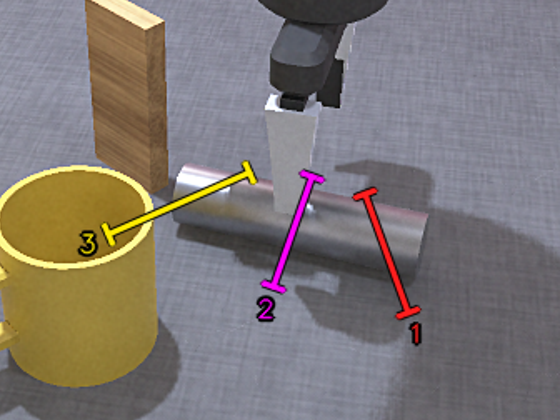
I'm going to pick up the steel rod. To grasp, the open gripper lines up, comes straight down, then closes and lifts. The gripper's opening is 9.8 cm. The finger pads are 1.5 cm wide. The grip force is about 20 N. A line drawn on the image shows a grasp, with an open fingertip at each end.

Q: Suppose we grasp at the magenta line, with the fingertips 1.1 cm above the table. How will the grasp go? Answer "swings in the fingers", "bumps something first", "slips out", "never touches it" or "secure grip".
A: secure grip
